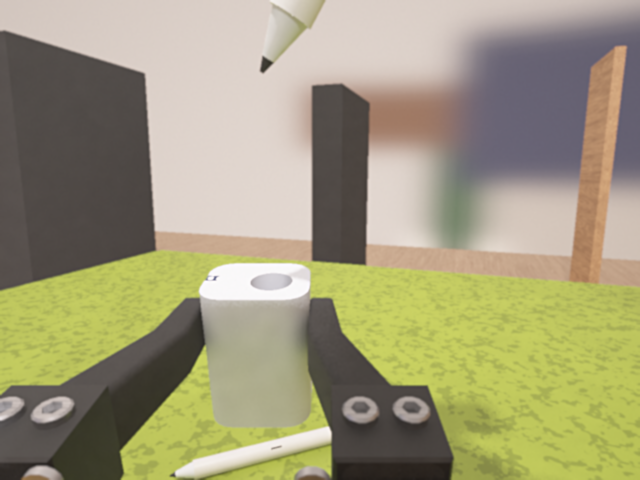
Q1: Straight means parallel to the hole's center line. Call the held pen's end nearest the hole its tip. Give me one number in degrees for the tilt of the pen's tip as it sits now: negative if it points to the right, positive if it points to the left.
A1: +31°

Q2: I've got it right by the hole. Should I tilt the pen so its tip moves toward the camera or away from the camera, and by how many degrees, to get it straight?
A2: Tip toward the camera, 6°

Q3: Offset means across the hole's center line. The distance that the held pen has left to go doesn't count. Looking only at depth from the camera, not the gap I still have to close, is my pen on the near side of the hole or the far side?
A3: It's on the near side.

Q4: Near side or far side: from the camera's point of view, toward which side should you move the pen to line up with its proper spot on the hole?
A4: Far side
